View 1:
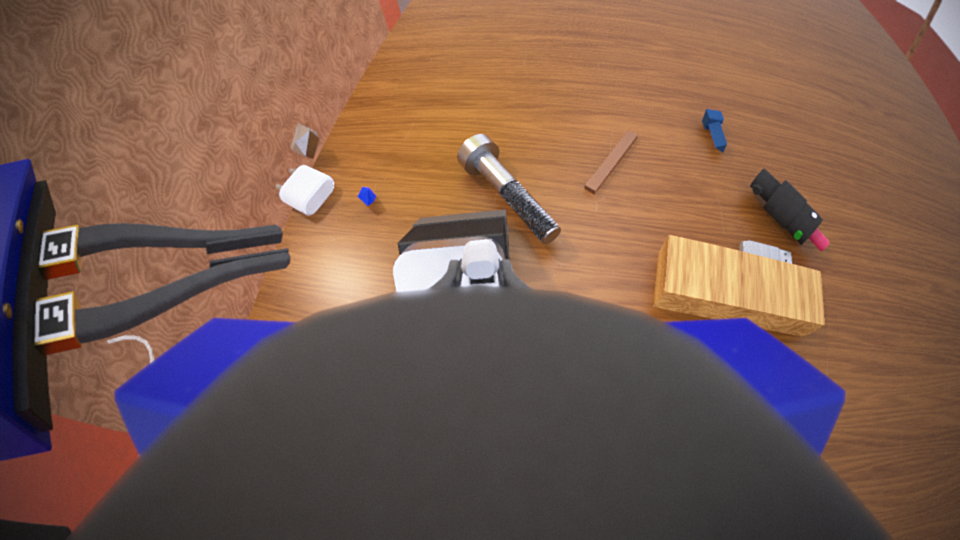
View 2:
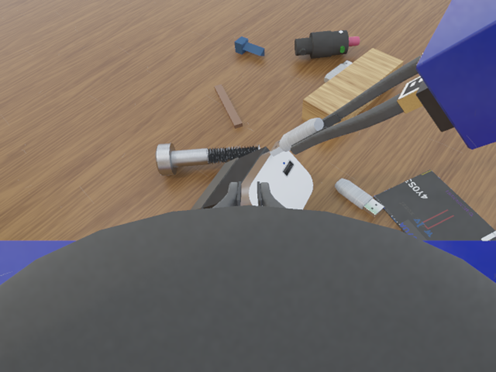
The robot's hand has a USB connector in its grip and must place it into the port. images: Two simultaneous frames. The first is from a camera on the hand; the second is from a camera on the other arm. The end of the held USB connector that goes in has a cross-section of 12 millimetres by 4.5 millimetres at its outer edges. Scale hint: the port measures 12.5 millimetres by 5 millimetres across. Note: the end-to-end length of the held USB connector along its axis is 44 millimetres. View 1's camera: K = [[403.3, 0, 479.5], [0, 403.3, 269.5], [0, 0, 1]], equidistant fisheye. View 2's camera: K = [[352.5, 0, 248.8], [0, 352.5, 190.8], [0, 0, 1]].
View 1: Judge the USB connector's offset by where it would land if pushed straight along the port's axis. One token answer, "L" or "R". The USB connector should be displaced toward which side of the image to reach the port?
R

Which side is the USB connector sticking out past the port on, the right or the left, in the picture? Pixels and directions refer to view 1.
left

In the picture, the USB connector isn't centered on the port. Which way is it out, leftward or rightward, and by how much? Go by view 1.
Leftward, 4.4 mm

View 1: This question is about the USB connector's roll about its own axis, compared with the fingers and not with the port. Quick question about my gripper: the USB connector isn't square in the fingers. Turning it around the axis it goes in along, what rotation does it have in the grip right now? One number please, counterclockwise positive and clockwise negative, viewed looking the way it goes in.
6°

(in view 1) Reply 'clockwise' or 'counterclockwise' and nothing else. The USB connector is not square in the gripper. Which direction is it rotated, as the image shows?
counterclockwise

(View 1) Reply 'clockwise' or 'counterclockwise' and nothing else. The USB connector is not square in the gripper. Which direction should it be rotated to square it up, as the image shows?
clockwise

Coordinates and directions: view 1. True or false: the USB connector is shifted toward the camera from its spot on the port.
True

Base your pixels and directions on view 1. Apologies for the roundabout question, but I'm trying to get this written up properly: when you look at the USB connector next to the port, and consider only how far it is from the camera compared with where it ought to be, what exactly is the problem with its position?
It's too close to the camera

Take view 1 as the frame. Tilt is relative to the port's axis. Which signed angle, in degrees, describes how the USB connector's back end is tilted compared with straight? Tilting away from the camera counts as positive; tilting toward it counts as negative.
-4°

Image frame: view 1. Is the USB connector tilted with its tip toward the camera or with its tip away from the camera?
It's tilted 4° with its tip away from the camera.

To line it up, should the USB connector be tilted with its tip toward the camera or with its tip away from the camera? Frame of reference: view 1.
Tilt it 4° with its tip toward the camera.

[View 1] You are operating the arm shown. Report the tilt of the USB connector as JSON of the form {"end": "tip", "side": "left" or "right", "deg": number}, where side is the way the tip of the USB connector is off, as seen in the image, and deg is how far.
{"end": "tip", "side": "left", "deg": 3}

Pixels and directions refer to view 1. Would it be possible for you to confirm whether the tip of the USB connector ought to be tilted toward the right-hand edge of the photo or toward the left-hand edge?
It ought to be tilted toward the right-hand edge.

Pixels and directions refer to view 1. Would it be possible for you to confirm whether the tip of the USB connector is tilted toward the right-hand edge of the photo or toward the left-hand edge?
It is tilted toward the left-hand edge.
